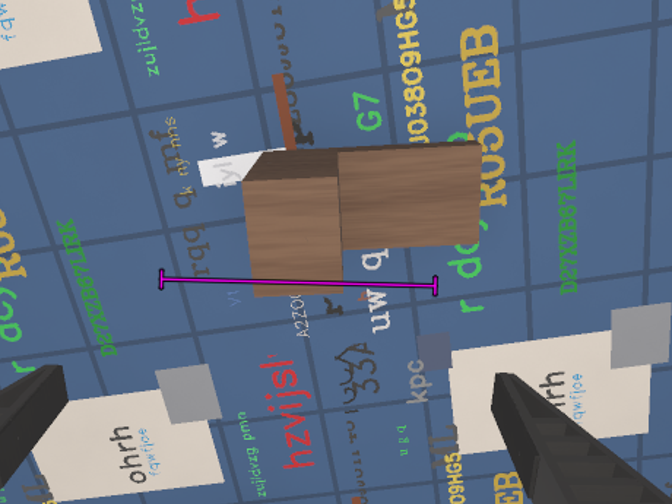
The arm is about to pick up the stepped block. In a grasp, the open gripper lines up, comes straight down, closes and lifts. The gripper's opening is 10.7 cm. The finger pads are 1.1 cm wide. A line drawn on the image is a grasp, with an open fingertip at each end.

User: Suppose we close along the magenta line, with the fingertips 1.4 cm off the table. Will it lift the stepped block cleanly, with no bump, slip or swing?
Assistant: No
